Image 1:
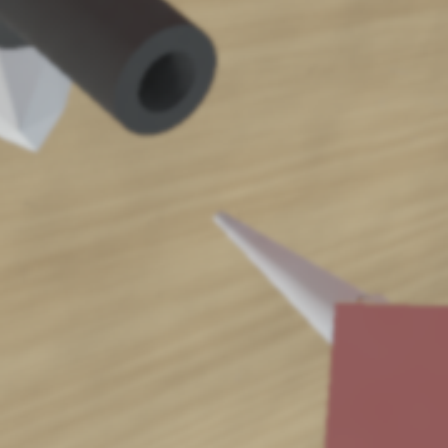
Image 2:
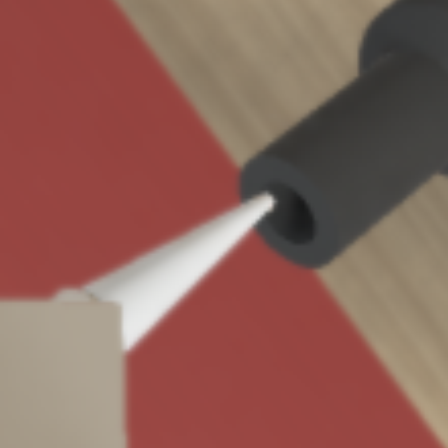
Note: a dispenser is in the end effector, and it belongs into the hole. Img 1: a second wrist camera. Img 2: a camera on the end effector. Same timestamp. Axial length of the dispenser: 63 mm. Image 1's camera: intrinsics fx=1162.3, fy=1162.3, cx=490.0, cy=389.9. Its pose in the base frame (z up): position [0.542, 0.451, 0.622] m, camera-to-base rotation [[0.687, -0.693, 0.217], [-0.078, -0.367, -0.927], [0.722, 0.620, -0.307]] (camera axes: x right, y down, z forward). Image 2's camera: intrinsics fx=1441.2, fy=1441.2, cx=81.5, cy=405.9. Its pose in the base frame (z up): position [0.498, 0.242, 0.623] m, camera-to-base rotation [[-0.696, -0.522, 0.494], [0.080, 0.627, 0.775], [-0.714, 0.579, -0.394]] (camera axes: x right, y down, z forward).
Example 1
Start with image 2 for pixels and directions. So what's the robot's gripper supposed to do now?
Tilt the dispenser's back end 2° towards the camera, pivoting on its tip. Shift the dispenser 2.2 mm down in the image and 12.6 mm away from the camera. Then slide it straight in.
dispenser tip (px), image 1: (218, 215)
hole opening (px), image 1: (167, 82)
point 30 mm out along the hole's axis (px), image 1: (354, 240)
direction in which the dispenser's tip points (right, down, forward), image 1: [-0.75, -0.58, 0.31]
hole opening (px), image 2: (287, 213)
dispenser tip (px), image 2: (268, 199)
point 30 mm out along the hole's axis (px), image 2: (83, 376)
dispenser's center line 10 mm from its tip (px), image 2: (192, 254)
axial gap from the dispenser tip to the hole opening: 9.3 mm
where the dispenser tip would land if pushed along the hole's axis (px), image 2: (331, 149)
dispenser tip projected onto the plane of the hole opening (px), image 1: (167, 170)
